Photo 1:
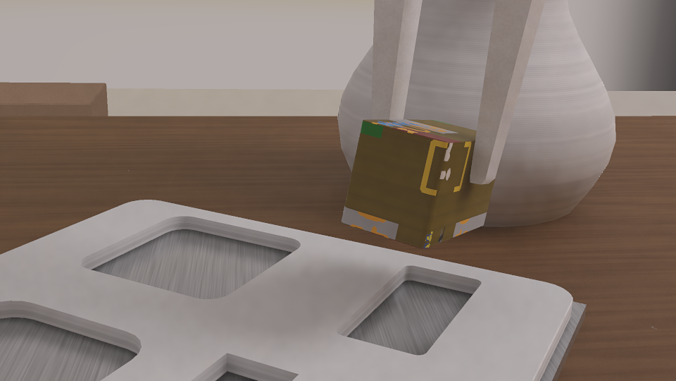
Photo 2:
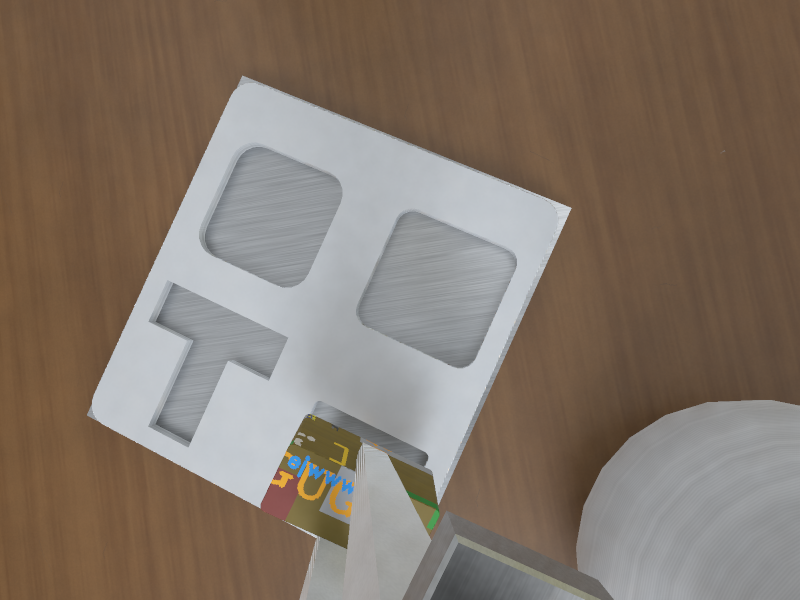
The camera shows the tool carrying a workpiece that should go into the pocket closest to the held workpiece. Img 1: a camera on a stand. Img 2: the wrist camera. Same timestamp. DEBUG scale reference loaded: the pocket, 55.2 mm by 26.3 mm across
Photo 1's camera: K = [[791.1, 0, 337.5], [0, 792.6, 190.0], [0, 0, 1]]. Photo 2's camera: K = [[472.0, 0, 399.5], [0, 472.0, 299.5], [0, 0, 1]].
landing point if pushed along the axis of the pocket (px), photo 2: (368, 453)
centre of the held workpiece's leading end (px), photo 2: (356, 470)
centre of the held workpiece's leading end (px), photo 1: (417, 223)
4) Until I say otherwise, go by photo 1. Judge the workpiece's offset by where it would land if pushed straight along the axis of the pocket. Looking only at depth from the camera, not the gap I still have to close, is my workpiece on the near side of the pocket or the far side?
It's on the far side.
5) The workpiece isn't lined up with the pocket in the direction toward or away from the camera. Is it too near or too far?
Too far
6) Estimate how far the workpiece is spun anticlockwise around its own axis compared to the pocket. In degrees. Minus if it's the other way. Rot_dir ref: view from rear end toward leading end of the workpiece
-2
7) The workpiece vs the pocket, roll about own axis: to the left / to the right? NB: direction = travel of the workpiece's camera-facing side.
left
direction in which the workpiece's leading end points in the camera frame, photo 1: [-0.20, 0.96, 0.19]
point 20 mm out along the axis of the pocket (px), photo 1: (418, 242)
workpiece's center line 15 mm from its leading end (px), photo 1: (429, 174)
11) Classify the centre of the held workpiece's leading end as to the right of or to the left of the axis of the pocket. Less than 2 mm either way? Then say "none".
none
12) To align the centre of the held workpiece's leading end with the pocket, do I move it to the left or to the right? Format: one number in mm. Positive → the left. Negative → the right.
-1
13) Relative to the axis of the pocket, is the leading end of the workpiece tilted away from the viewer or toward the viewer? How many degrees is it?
8° toward
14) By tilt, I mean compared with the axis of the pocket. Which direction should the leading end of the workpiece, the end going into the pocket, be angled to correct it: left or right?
right
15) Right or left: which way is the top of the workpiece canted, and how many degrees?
Right, 9 degrees
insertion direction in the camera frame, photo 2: [0.11, 0.06, 0.99]
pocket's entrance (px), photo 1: (414, 304)
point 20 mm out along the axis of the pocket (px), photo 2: (350, 467)
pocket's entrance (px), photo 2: (360, 453)
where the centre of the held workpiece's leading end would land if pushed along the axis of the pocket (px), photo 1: (412, 299)
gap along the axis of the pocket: 24 mm
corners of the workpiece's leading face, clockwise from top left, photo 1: (338, 222), (413, 203), (485, 225), (423, 249)
